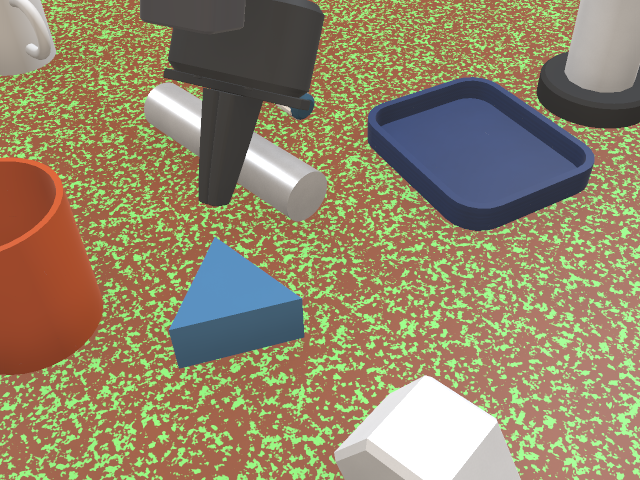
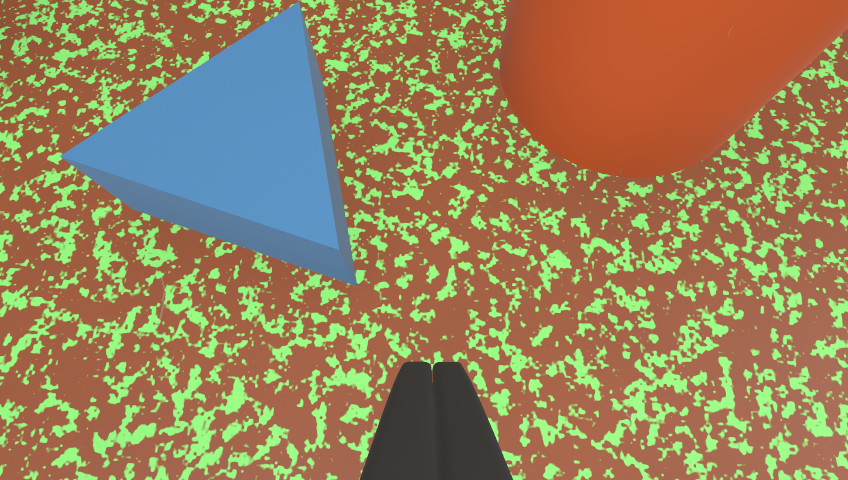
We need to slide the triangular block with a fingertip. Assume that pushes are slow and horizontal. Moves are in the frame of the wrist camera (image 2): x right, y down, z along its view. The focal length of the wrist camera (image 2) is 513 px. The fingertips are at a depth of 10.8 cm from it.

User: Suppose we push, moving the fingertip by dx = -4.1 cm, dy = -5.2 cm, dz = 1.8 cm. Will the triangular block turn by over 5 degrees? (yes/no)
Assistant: yes

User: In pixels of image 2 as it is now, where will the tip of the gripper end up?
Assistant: (263, 165)
